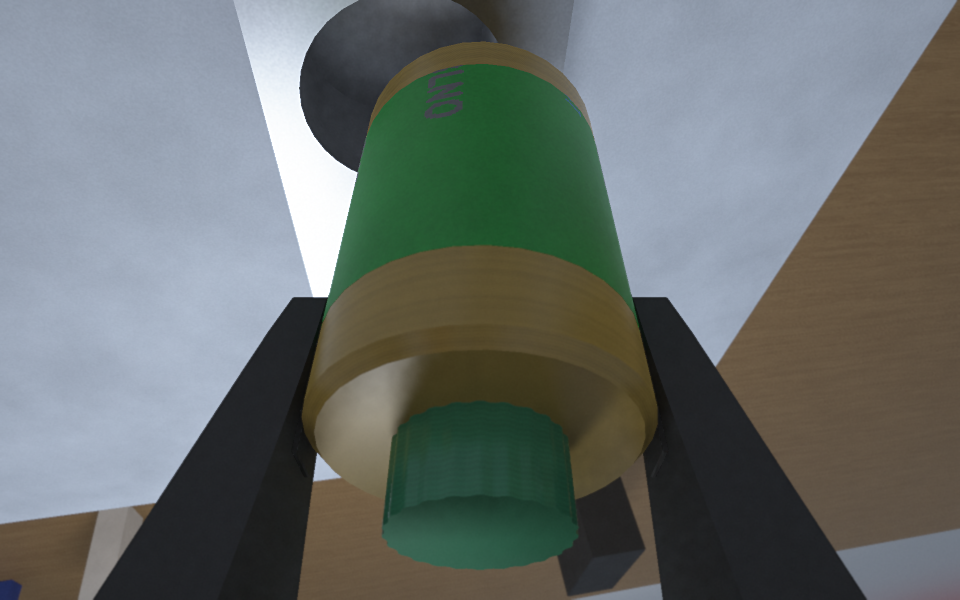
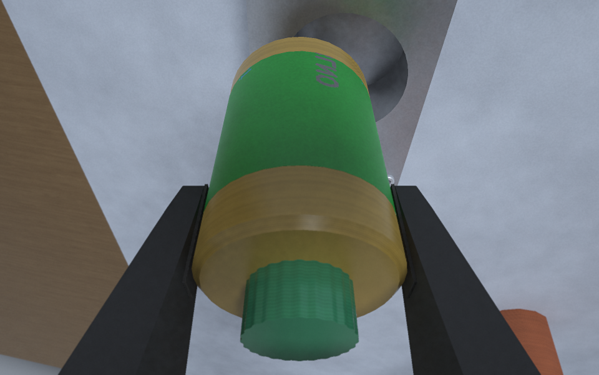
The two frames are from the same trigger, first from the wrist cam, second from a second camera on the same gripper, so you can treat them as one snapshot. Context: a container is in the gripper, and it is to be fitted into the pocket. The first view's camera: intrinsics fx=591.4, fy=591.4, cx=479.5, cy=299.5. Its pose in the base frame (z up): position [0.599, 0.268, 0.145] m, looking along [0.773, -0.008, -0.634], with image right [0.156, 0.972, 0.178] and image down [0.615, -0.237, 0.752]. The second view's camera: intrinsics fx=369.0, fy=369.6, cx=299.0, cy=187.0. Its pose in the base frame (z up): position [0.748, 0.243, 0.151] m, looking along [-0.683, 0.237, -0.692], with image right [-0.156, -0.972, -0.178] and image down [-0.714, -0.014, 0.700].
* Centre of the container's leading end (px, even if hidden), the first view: (479, 147)
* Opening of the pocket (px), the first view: (407, 99)
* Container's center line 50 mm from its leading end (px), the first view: (479, 318)
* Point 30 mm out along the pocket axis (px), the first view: (422, 176)
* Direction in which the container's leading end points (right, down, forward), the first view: [0.00, -0.74, 0.67]
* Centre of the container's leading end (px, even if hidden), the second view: (299, 99)
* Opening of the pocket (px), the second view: (343, 77)
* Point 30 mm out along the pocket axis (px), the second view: (334, 121)
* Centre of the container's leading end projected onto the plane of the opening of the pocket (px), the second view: (308, 72)
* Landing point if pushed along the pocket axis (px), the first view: (464, 97)
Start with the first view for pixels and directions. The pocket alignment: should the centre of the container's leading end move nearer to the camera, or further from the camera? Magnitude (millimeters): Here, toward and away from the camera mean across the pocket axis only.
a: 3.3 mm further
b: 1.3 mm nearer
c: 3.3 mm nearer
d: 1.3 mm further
c
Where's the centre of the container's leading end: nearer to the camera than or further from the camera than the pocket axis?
Further
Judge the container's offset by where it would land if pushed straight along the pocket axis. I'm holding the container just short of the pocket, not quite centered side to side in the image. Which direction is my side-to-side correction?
Leftward.
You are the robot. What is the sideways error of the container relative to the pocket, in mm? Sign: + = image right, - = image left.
+13.5 mm
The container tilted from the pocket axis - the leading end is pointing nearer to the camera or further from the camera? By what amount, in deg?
Further, 4 degrees
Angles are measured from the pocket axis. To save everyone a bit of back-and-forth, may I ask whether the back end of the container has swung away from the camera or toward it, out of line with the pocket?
Toward
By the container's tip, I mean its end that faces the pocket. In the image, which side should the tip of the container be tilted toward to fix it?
Left
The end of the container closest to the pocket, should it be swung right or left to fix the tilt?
It should be swung left.
